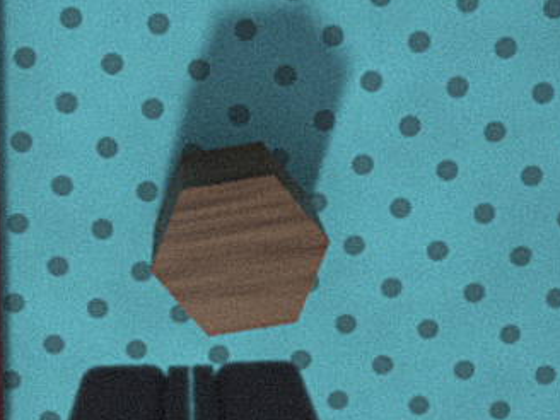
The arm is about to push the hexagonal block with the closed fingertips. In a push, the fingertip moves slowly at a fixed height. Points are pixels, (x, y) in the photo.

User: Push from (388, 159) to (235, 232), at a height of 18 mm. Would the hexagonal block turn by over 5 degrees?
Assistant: No.
